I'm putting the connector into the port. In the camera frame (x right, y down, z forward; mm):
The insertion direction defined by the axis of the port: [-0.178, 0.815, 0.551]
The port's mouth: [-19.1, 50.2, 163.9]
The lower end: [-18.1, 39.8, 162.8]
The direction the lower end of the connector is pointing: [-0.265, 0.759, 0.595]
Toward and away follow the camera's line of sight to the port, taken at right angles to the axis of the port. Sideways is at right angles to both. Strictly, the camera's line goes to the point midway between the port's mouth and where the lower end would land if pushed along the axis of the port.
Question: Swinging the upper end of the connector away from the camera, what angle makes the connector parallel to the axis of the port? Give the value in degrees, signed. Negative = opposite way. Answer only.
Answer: 3.7
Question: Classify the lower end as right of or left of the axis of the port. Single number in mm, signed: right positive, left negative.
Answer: -0.8
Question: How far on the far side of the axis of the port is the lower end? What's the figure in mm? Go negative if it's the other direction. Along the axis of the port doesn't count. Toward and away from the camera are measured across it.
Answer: 4.9
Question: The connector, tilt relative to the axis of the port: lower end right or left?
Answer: Left
